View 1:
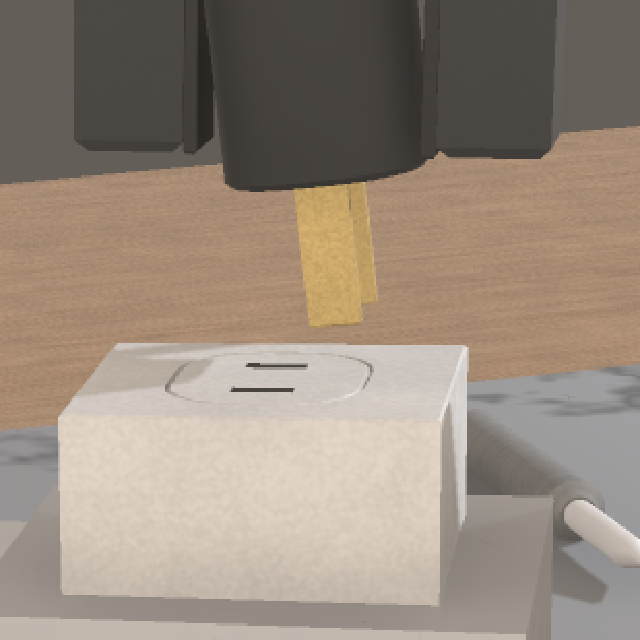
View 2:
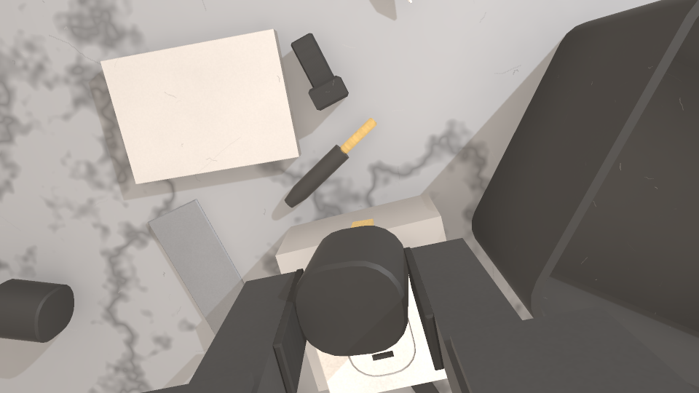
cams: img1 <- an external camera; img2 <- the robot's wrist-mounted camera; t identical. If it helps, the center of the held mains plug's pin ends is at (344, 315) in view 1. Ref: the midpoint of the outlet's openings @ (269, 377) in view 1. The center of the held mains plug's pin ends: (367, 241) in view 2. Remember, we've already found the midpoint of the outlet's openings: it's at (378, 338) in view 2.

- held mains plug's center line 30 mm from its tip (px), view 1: (318, 73)
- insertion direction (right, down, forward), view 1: [0.06, 0.96, 0.27]
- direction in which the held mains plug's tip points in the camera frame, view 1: [0.15, 0.96, 0.23]
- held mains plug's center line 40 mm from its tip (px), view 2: (350, 306)
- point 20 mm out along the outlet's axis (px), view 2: (380, 378)
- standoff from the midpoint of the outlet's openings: 0 mm
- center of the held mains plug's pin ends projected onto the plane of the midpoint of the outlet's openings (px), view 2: (367, 241)
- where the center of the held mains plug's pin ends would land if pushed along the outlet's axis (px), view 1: (344, 319)
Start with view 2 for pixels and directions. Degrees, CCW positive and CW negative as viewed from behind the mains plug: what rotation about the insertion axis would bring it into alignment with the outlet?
2°
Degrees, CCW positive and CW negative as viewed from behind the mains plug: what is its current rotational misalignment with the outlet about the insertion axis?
-2°
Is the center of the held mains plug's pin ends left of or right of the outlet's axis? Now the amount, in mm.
left, 2 mm
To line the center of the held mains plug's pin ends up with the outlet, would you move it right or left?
right
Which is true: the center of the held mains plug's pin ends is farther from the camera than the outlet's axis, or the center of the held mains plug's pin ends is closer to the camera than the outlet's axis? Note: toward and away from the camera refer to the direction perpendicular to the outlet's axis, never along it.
closer
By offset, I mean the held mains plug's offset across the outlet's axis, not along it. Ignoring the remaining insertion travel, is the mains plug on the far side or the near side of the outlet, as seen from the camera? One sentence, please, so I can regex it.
It is on the near side.
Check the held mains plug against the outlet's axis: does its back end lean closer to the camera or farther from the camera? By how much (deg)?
farther, 1 deg
